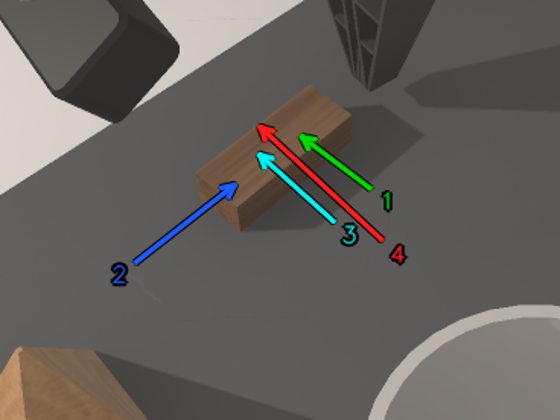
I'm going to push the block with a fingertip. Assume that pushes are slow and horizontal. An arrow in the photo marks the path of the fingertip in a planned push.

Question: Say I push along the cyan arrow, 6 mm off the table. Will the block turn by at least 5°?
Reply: Yes
